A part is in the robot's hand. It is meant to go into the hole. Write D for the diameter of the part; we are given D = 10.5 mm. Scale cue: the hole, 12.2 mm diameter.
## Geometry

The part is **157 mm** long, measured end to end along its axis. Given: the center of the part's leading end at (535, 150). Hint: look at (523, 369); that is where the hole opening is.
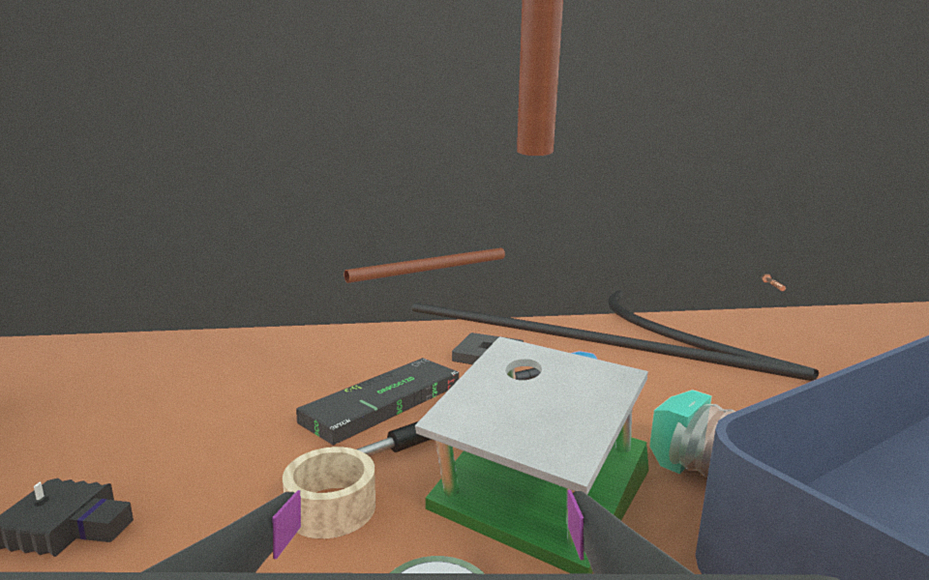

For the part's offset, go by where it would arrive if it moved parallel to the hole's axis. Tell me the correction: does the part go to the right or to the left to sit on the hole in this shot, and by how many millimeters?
To the left, 8 millimeters

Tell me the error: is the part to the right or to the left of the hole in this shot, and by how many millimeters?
To the right, 8 millimeters

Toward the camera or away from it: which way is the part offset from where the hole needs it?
Away

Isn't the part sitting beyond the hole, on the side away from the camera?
Yes

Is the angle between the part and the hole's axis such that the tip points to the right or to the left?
Left

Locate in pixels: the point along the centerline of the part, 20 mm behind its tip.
(538, 78)

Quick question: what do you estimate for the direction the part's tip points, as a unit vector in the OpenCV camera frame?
[0.01, 0.87, 0.49]

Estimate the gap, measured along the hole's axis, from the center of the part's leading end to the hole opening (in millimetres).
70

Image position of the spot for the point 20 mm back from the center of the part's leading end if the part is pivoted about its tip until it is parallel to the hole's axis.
(531, 78)

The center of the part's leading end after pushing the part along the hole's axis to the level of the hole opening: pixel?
(544, 352)
